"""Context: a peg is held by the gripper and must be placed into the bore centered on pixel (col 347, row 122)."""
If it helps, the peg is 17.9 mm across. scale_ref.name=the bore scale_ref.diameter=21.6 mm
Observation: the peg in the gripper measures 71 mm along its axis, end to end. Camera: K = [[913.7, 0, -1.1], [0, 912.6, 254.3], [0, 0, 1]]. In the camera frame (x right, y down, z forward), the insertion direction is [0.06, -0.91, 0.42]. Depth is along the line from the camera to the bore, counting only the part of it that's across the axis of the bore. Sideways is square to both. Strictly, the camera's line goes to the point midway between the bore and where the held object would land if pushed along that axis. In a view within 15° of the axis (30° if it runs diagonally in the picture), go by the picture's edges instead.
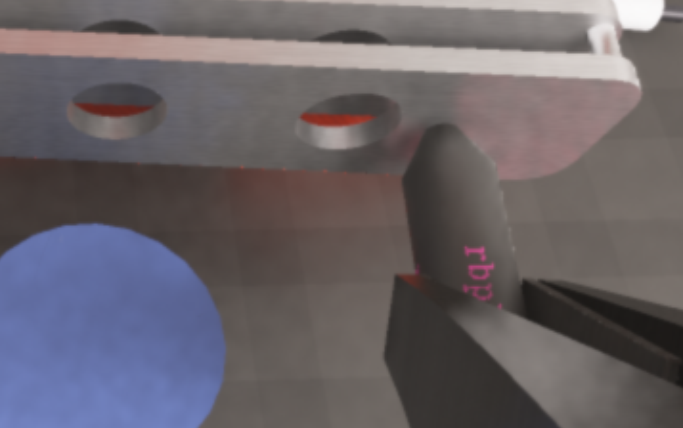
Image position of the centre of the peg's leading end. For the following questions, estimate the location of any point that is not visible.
(440, 132)
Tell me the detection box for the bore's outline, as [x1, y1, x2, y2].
[295, 93, 402, 149]
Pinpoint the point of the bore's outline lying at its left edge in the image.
(295, 132)
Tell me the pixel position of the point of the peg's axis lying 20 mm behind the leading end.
(455, 215)
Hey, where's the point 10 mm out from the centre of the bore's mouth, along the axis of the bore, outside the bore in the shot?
(352, 162)
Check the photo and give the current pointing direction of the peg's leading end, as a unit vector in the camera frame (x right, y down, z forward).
[0.06, -0.90, 0.43]
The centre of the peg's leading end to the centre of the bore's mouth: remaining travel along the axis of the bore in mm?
1.2 mm
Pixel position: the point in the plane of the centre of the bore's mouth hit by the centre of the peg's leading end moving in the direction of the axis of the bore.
(439, 127)
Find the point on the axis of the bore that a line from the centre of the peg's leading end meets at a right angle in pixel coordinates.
(348, 127)
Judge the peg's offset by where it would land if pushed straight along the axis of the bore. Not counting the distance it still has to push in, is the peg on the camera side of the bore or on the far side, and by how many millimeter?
On the far side, 8.6 mm.
